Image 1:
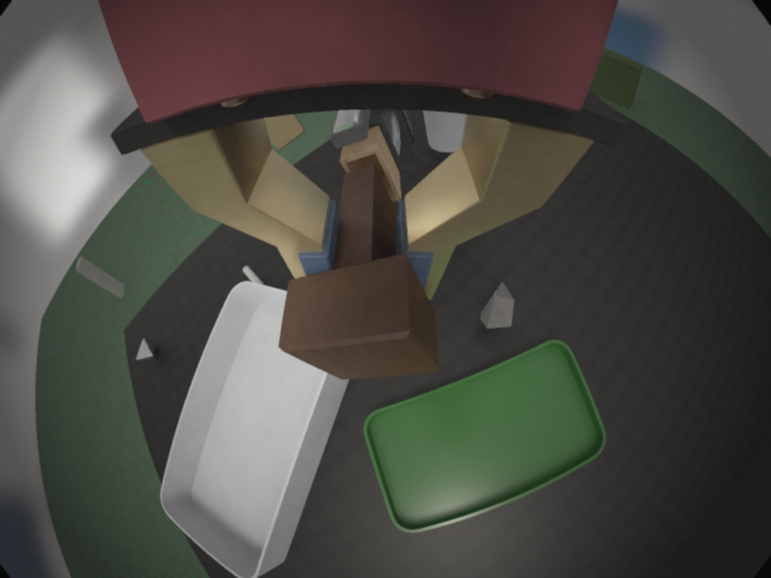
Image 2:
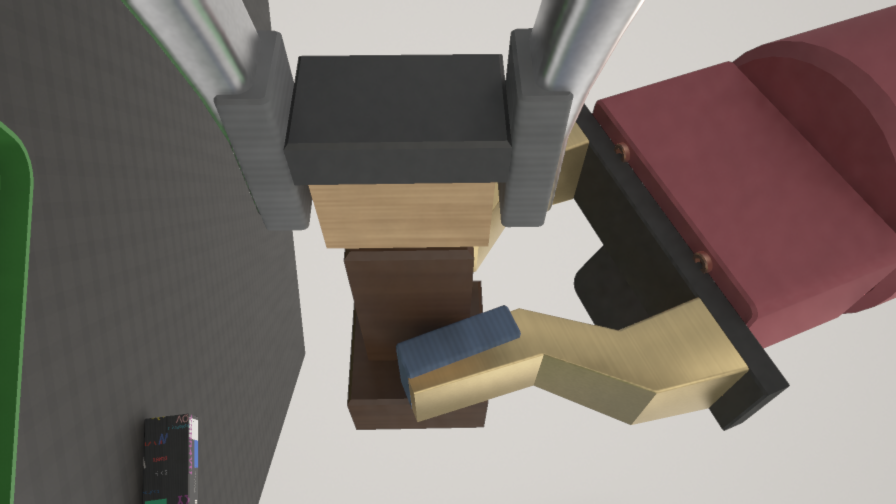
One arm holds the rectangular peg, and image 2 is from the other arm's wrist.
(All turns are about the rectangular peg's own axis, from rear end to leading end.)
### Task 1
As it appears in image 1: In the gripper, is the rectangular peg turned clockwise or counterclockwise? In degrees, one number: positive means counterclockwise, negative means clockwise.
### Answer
21
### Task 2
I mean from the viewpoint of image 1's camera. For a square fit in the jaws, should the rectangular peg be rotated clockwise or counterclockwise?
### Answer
Clockwise
